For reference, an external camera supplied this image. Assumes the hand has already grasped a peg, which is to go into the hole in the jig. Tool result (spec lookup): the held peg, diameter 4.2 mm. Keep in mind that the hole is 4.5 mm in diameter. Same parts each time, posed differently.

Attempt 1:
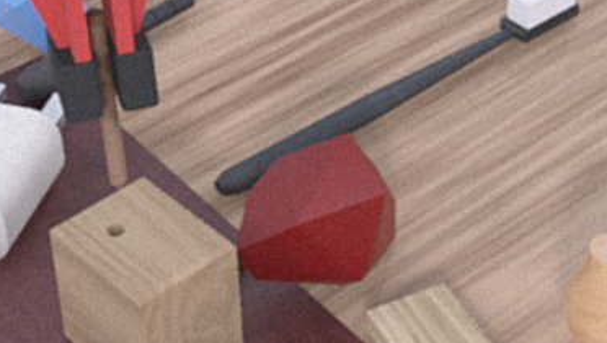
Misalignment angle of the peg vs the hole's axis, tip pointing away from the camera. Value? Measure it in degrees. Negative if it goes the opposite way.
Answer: -6
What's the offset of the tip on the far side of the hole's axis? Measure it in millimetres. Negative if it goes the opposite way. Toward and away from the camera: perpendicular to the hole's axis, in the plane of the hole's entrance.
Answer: -0.6
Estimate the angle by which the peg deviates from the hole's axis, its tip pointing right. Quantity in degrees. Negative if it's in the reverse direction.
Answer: 1
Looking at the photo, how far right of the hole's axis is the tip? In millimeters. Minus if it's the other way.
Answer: 2.2
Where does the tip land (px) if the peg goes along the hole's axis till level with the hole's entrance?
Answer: [124, 230]

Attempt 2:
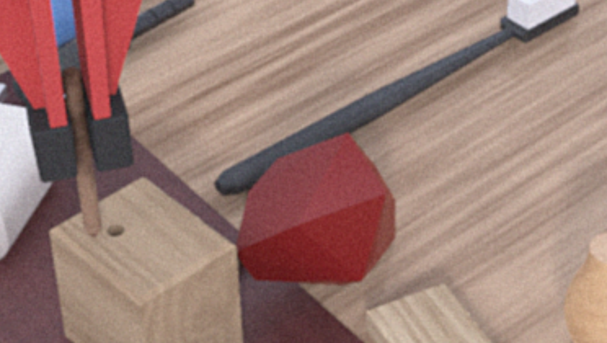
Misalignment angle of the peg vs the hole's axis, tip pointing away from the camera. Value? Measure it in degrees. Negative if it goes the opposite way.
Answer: -2
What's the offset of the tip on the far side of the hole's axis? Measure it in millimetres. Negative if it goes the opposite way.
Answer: -1.3
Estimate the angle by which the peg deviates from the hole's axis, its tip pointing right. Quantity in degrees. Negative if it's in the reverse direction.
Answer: 1
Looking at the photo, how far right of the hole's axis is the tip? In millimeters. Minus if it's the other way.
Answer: -5.2
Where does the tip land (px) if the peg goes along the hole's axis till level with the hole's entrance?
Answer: [94, 237]

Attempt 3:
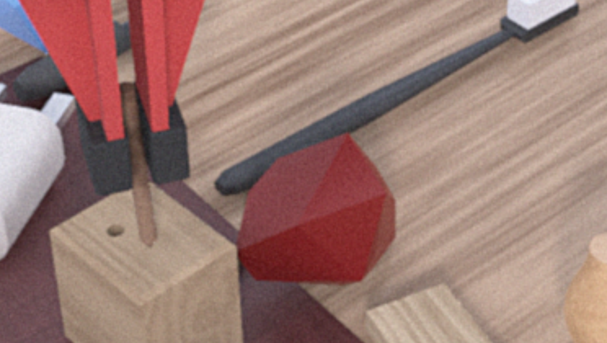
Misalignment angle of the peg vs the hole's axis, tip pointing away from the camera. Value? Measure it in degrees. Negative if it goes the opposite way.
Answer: 0
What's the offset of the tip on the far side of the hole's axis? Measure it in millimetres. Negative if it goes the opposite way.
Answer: -7.2
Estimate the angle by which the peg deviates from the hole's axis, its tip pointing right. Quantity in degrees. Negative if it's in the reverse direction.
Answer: 2
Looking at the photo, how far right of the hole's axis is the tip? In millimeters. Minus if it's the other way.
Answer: 7.7
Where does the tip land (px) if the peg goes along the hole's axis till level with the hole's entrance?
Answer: [150, 246]

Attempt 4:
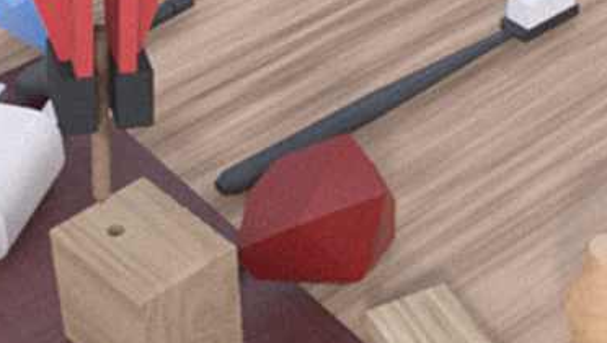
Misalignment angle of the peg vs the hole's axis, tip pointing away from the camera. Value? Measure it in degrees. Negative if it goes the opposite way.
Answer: -5
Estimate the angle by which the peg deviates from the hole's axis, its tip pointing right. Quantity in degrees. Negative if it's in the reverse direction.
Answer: -5
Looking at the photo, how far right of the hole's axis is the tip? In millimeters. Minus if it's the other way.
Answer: -2.4
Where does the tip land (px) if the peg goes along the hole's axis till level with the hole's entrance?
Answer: [105, 231]

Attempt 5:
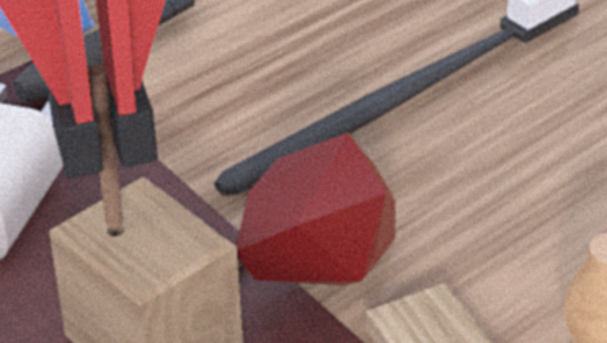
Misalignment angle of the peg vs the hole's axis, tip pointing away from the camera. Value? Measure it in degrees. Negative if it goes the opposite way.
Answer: 0
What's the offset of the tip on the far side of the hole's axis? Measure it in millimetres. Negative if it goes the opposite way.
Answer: 0.0
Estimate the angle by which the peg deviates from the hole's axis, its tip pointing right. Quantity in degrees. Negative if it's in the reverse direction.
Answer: 0
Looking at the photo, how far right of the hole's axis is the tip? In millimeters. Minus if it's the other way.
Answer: 0.0
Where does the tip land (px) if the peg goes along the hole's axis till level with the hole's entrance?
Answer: [115, 230]

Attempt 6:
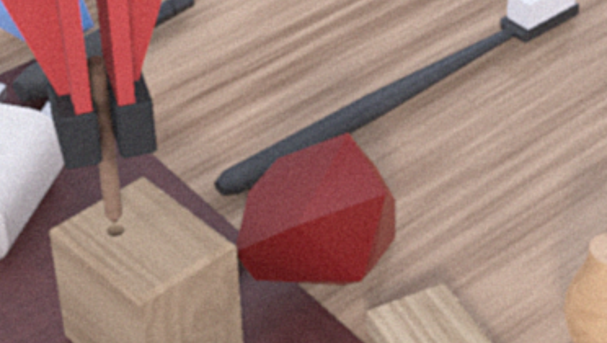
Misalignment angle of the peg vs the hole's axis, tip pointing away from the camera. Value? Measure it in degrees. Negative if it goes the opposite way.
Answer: 0
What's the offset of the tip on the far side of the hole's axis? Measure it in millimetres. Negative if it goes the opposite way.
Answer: 0.0
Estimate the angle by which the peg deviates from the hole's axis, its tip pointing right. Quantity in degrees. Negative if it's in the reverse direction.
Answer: 0
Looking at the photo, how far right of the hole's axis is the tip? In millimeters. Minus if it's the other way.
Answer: 0.1
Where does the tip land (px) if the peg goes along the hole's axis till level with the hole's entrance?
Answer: [115, 230]

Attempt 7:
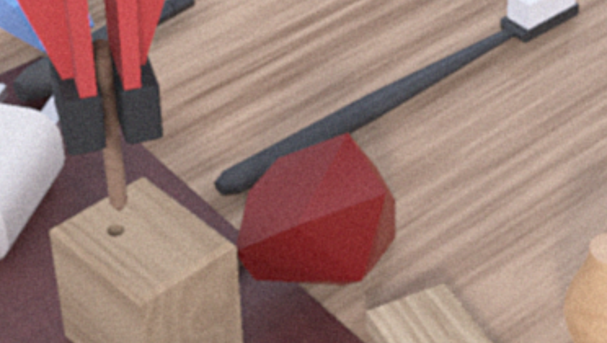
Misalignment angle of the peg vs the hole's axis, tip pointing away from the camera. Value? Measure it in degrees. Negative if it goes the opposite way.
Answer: 0
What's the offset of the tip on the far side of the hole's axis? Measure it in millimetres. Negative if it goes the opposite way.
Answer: -5.9
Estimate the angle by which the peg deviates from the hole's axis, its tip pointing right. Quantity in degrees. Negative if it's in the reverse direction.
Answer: 0
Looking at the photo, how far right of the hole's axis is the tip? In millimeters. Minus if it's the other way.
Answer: 1.5
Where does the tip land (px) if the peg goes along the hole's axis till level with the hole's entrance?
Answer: [123, 246]

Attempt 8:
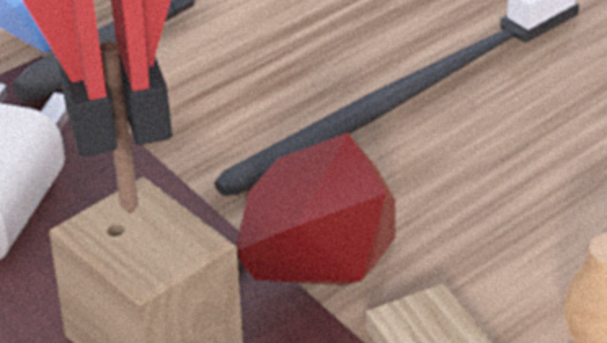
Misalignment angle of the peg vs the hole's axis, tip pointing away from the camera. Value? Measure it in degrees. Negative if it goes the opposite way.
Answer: -1
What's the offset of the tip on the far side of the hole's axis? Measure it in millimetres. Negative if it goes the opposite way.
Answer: -3.5
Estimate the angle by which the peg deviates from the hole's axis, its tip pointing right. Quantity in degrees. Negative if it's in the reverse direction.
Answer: 1
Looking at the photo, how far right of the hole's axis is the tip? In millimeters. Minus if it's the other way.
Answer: 4.0
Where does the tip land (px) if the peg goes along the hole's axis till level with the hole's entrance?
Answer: [133, 237]
